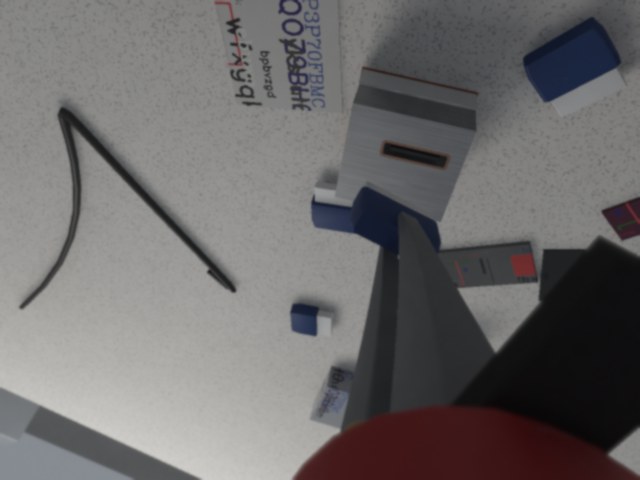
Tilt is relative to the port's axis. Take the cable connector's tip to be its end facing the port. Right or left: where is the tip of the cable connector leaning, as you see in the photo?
left

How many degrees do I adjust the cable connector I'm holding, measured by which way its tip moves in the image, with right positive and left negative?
5°

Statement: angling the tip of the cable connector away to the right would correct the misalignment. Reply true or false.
true

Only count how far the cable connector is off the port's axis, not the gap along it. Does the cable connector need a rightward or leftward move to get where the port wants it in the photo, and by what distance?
Rightward, 5 mm

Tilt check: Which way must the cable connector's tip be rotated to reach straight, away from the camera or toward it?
The tip must be rotated 15° toward the camera.

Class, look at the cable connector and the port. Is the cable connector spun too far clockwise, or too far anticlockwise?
clockwise

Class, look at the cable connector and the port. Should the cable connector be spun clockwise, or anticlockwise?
anticlockwise

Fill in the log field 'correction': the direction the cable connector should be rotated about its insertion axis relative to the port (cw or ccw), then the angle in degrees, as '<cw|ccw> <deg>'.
ccw 16
